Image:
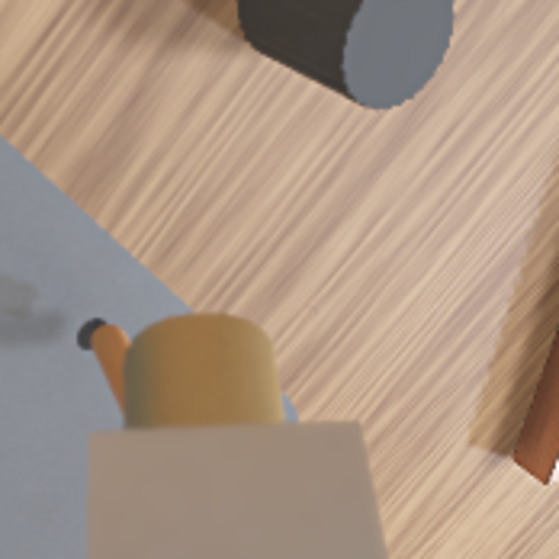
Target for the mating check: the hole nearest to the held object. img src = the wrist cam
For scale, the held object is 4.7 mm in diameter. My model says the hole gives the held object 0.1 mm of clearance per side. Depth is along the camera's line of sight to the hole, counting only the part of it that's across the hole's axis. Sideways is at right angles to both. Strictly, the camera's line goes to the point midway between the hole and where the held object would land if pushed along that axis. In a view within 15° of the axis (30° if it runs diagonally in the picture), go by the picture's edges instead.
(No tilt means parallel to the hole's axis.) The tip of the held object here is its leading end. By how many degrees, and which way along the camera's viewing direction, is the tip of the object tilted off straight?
18° away from the camera

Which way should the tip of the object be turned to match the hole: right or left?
Left

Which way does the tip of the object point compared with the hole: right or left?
Right

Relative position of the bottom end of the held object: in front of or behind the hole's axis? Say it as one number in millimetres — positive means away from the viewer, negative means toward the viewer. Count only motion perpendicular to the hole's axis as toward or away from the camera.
-1.7

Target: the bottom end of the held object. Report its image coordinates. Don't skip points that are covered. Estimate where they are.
(108, 341)

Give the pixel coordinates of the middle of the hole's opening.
(92, 334)

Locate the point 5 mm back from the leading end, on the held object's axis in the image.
(115, 356)

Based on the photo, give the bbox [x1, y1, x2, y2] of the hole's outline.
[76, 318, 109, 350]

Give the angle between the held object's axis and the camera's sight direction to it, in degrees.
25°

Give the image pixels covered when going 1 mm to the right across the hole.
7.5

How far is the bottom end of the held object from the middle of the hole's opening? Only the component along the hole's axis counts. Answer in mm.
5.1 mm

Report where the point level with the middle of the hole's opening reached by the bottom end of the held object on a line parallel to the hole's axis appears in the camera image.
(90, 323)

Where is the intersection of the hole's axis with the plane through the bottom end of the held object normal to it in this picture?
(110, 352)

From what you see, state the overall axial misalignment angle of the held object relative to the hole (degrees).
19°
